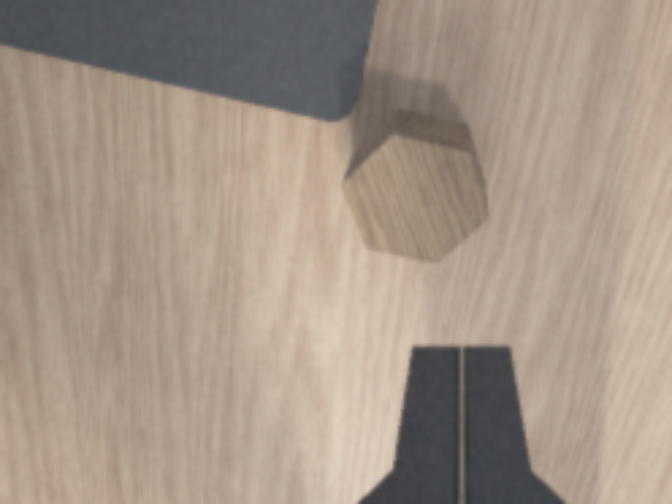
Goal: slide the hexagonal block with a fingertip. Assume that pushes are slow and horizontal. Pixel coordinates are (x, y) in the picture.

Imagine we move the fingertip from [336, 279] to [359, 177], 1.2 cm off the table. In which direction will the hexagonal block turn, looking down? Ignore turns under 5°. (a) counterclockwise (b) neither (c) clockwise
c
